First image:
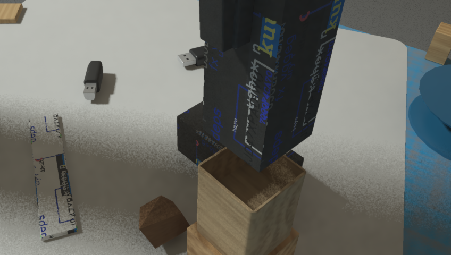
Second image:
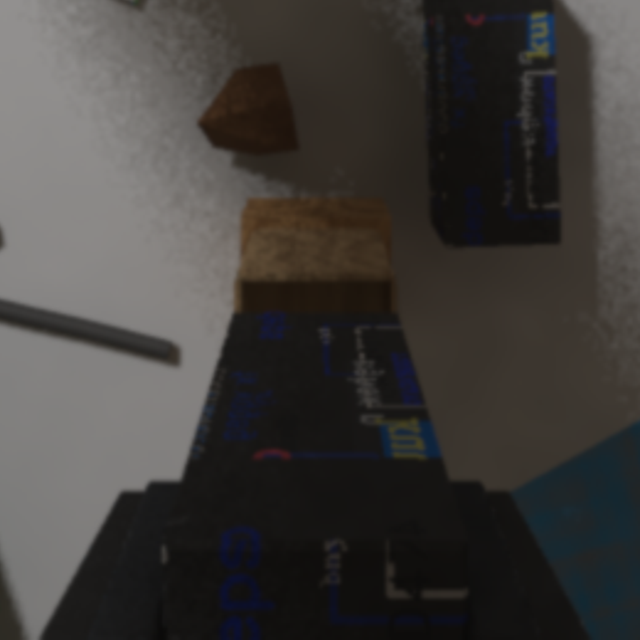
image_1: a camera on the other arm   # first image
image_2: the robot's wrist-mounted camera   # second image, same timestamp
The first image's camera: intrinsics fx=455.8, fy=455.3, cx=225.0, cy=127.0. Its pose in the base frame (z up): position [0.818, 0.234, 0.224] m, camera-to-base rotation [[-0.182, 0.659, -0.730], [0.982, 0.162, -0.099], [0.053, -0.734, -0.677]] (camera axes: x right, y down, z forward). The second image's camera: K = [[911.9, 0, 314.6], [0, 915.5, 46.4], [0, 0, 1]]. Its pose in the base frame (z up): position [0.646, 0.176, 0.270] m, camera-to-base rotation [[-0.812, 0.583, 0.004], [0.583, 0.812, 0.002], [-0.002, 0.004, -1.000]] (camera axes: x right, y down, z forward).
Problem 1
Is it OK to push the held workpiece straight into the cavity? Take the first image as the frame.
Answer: Yes. It's lined up and straight, so slide it straight in.
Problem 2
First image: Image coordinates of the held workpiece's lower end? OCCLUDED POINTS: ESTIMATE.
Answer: [257, 132]
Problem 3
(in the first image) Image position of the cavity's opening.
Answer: [252, 168]
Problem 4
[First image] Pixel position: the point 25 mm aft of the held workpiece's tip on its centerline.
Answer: [263, 82]
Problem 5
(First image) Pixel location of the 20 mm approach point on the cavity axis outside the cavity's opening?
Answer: [256, 134]
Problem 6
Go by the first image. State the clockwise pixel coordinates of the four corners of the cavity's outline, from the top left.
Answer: [199, 165], [251, 132], [304, 171], [253, 210]
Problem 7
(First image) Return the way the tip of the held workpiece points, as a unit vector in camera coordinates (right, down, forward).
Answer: [-0.05, 0.74, 0.67]
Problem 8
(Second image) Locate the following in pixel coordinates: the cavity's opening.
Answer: [315, 355]
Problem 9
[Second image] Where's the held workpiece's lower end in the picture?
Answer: [315, 394]
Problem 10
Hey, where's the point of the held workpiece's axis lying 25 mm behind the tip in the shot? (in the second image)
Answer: [315, 453]
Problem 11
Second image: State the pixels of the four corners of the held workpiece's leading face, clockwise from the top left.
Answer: [236, 315], [393, 315], [393, 472], [236, 472]
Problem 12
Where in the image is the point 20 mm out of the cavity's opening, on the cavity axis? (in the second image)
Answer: [315, 392]
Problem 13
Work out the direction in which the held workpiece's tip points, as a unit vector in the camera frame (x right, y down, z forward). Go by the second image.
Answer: [0.00, 0.00, 1.00]
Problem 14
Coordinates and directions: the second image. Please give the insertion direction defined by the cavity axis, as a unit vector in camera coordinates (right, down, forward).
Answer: [0.00, 0.00, 1.00]
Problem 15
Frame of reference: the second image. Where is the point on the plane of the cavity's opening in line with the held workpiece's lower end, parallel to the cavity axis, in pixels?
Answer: [315, 355]
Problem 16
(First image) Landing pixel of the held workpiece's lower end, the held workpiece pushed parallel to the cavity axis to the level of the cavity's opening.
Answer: [252, 168]
